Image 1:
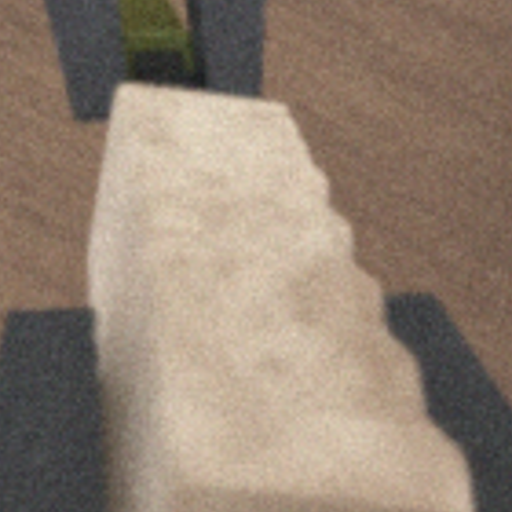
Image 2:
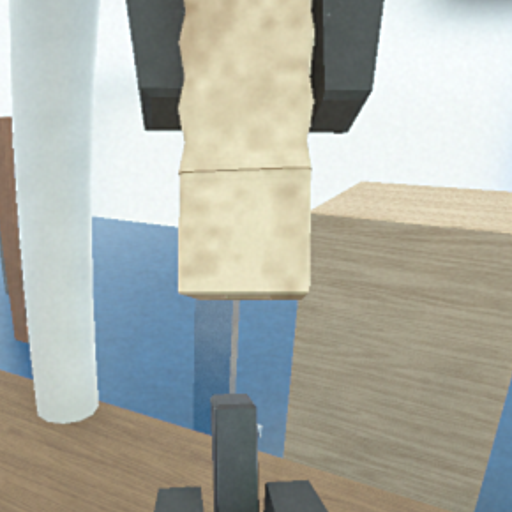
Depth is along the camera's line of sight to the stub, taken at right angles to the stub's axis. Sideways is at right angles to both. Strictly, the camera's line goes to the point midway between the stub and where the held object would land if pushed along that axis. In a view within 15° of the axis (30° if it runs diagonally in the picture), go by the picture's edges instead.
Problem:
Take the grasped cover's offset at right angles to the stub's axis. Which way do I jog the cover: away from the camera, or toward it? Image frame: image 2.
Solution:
away
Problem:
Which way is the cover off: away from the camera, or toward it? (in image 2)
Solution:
toward
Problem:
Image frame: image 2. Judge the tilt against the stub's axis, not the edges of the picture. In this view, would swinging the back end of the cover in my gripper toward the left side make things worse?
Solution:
No
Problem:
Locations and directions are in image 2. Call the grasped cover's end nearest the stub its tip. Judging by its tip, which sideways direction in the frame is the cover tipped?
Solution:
Left
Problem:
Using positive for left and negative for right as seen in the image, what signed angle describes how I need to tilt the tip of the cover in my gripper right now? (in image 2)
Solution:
-2.3°
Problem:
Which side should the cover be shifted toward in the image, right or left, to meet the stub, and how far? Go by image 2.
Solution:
Left, 2.7 mm
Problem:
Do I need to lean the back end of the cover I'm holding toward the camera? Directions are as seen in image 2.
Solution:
Yes.
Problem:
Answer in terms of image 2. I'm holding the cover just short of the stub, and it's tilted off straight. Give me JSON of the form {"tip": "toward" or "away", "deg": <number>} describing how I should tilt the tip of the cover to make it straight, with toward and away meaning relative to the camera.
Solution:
{"tip": "away", "deg": 3.4}
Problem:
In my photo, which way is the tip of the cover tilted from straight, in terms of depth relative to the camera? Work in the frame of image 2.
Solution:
Toward the camera
